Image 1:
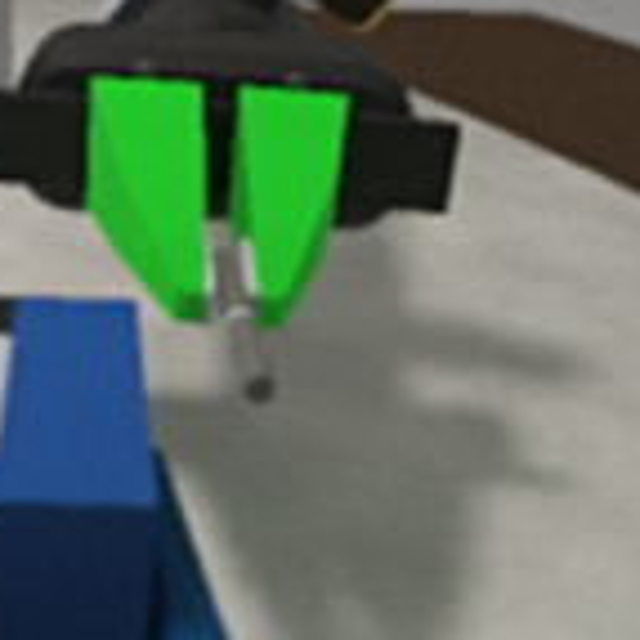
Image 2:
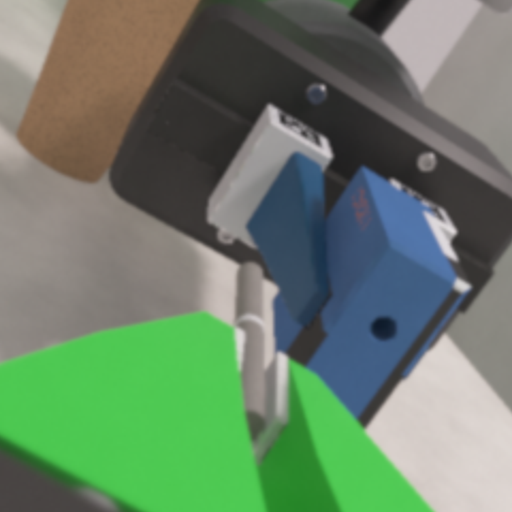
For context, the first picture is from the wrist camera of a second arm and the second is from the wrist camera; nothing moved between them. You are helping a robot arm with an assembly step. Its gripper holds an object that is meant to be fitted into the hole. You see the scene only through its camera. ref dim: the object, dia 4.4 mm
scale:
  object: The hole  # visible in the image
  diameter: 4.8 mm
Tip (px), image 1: (260, 390)
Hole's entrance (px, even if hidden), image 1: (63, 396)
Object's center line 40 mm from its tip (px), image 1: (226, 277)
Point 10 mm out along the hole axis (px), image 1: (64, 361)
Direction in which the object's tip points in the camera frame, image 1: [-0.01, 0.44, -0.90]
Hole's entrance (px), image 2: (383, 329)
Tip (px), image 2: (249, 274)
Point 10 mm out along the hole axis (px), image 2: (391, 355)
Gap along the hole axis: 5.9 mm
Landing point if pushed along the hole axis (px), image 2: (249, 261)
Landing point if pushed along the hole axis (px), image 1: (266, 411)
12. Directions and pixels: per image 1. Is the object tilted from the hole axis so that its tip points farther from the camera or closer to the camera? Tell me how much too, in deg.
0 degrees
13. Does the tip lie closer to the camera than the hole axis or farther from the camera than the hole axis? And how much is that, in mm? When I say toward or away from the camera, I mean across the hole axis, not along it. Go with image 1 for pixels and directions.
Farther, 6.1 mm
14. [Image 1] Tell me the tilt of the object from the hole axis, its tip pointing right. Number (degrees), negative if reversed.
0
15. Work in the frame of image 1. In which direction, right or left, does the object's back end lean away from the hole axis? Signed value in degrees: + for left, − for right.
0
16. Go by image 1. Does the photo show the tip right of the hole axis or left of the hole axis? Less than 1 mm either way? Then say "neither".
Right
